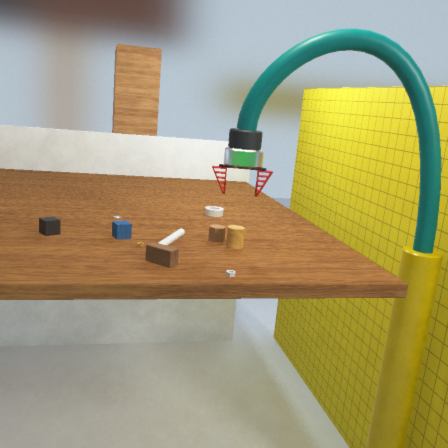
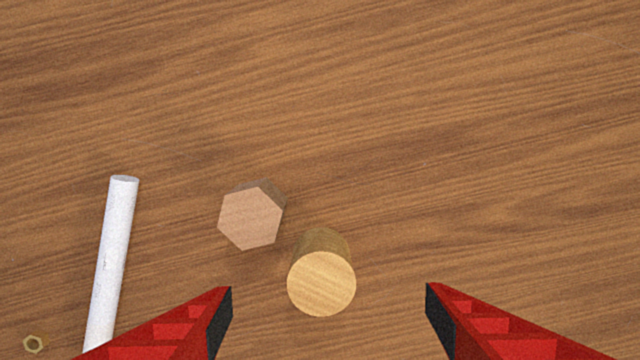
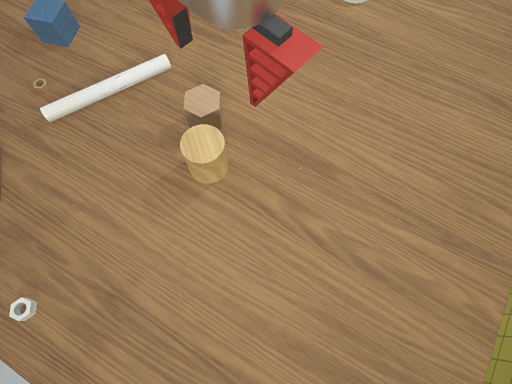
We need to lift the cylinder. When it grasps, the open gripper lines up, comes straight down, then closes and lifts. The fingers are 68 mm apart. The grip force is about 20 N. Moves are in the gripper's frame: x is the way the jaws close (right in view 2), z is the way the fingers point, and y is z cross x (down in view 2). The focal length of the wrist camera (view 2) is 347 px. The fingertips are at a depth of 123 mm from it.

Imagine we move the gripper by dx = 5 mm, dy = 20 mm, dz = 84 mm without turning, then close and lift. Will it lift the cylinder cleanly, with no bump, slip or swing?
Yes
